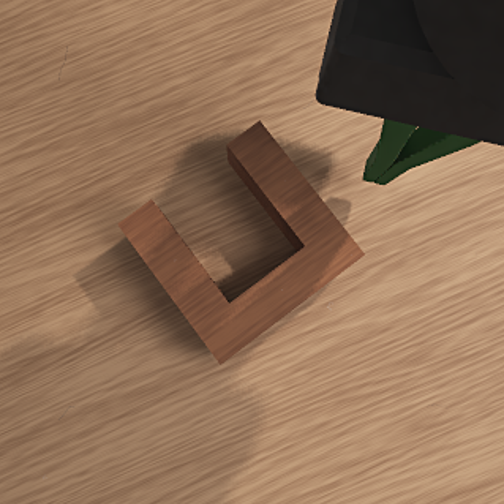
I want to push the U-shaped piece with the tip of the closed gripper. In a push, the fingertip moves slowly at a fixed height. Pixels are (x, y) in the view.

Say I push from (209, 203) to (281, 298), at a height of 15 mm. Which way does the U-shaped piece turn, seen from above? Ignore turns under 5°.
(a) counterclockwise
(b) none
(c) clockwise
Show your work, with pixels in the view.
In the view, it goes mostly down.
The center of mass is at (248, 253).
The push's line passes through the center of mass.
Pushing down, through the center of mass, slides it with almost no turn.
Answer: b
